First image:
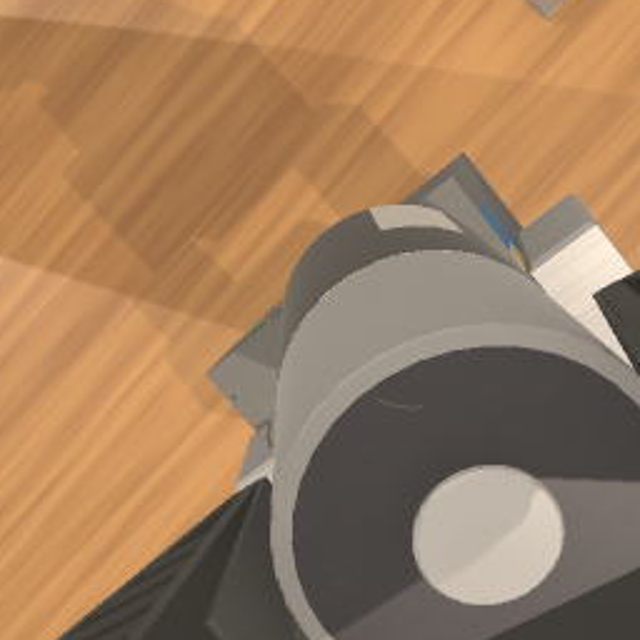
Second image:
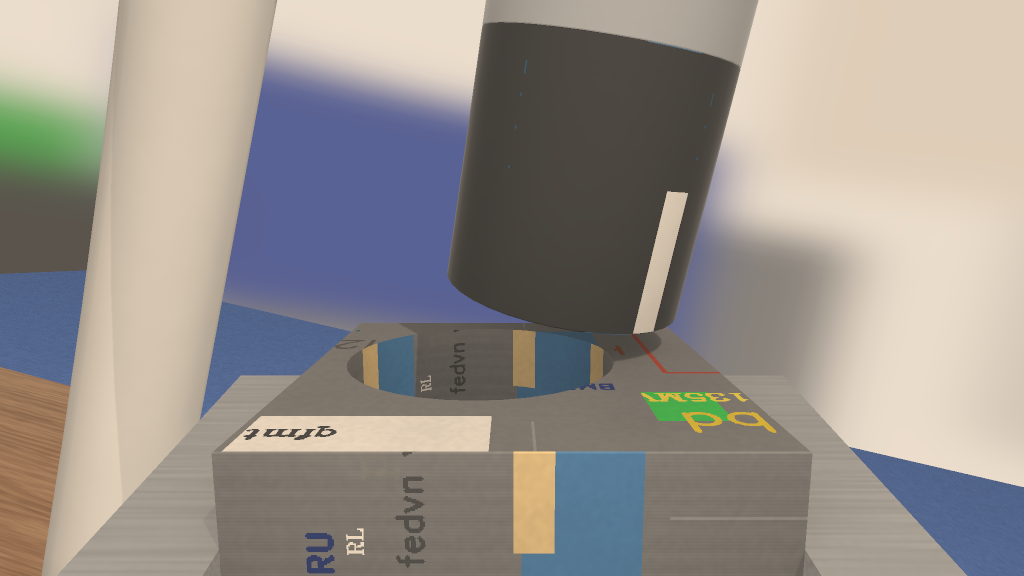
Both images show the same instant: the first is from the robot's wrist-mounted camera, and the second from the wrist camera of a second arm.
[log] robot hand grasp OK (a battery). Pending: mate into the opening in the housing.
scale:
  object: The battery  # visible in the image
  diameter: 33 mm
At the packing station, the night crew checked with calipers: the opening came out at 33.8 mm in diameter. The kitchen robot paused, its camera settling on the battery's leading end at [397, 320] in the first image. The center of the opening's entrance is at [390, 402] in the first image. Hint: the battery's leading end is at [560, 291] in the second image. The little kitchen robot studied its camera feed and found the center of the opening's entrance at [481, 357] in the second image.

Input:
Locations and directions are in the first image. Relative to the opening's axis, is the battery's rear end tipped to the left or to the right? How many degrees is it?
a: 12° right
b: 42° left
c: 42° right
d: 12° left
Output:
a
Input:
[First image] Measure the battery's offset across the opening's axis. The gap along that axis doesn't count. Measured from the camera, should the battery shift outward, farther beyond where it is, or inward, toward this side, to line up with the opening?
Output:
Outward
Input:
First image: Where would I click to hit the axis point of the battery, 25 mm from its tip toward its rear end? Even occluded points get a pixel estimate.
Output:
[421, 377]
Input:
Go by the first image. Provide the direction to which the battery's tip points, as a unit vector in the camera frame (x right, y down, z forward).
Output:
[-0.07, -0.30, 0.95]
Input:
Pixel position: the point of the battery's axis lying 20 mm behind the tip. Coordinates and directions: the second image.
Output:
[588, 151]
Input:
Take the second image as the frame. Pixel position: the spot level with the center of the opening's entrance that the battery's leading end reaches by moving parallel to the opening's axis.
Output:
[559, 338]
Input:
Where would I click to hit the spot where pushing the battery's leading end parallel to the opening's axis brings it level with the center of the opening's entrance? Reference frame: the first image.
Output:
[402, 308]
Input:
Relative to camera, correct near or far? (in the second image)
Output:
Near
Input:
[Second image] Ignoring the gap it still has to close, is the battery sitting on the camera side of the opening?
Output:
No
